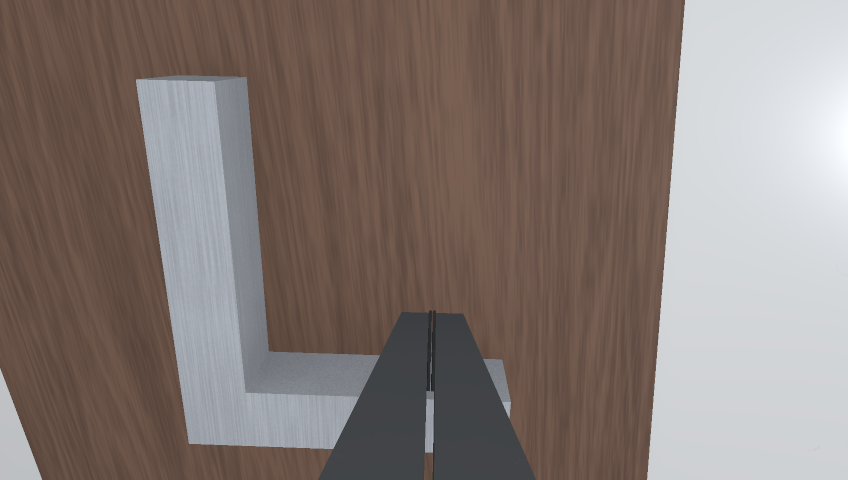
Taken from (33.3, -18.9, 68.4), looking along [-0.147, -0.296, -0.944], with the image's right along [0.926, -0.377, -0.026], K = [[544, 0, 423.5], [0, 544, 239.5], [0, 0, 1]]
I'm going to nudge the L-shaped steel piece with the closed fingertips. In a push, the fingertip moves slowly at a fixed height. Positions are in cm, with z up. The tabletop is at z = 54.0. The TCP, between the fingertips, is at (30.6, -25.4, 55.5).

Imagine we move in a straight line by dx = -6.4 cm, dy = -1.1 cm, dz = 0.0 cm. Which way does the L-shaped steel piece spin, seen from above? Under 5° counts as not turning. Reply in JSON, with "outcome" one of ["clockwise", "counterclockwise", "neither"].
{"outcome": "clockwise"}
